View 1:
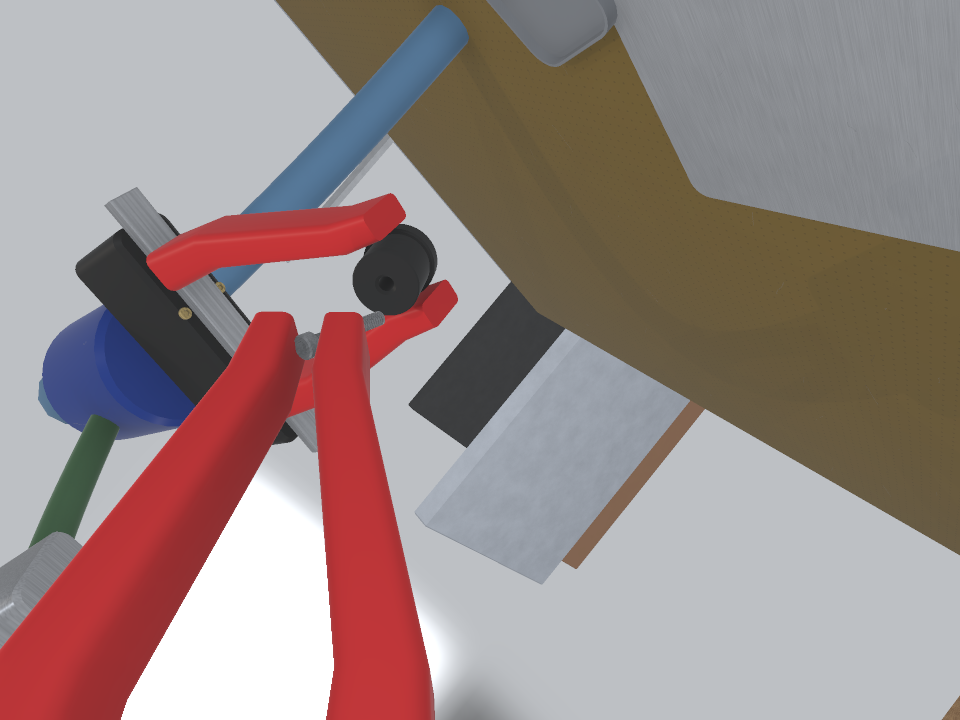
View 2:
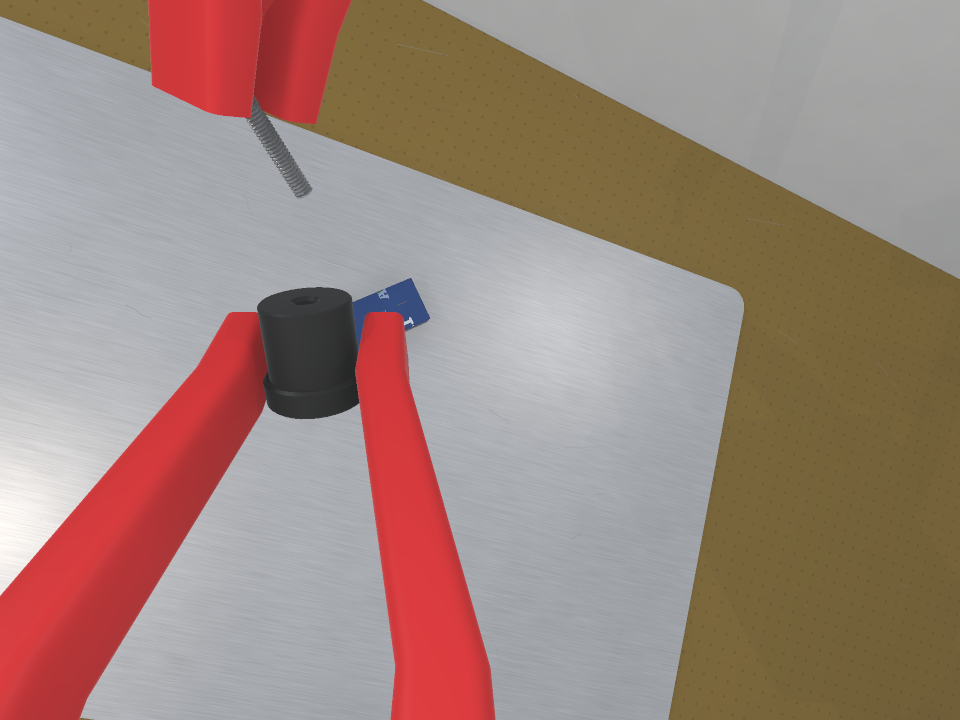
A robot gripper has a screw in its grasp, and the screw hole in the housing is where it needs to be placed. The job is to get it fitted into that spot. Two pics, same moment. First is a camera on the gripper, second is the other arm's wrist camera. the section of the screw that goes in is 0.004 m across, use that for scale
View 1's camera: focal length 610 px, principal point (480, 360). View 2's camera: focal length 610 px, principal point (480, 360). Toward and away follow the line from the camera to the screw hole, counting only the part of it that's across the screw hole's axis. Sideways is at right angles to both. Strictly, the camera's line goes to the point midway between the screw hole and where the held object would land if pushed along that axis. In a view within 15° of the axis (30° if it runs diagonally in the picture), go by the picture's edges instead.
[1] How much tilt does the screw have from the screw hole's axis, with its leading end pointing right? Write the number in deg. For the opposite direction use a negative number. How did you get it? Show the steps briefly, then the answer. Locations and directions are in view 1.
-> Leading end at (380, 317)
20 mm back along its center line: (322, 340)
If it were straight, that would be at (359, 353)
The difference has a component of 38.3 px left
At about 4.27 px/mm, that's 38.3 / 4.27 = 9.0 mm
Its back end leans asin(9.0 / 20) = 27° that way, so its leading end points right
So: 27
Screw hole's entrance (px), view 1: (385, 284)
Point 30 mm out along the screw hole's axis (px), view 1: (357, 328)
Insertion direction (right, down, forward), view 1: [0.10, -0.48, 0.87]
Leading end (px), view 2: (304, 193)
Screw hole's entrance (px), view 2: (304, 300)
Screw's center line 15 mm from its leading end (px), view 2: (263, 129)
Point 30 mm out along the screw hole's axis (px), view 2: (284, 158)
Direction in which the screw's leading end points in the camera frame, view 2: [0.33, 0.65, 0.69]
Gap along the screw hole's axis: 22.6 mm
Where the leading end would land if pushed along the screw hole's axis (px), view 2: (318, 295)
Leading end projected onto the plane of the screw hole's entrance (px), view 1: (398, 286)
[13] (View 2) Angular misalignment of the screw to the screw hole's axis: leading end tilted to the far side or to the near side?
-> Far side
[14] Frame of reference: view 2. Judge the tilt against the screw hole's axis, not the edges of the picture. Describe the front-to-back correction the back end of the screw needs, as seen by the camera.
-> Leaning away from the camera
